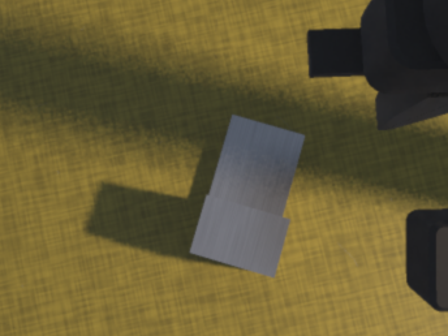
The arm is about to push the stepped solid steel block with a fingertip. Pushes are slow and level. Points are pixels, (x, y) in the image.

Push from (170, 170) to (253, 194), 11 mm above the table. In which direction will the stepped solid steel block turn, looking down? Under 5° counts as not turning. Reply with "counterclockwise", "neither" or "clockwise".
clockwise

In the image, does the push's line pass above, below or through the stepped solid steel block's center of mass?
Above it

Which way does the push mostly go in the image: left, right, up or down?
right
